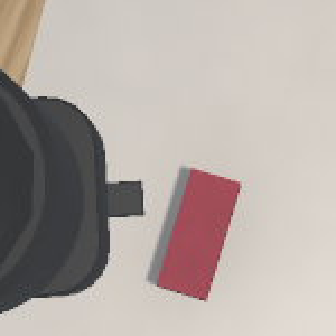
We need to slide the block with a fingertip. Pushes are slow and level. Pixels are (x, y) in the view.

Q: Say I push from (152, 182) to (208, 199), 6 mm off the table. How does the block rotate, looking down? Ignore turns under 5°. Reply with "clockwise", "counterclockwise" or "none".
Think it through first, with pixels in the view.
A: In the view, it goes mostly right.
The center of mass is at (198, 235).
The push's line passes above the center of mass.
Pushing right, above the center of mass, turns it clockwise.
Answer: clockwise
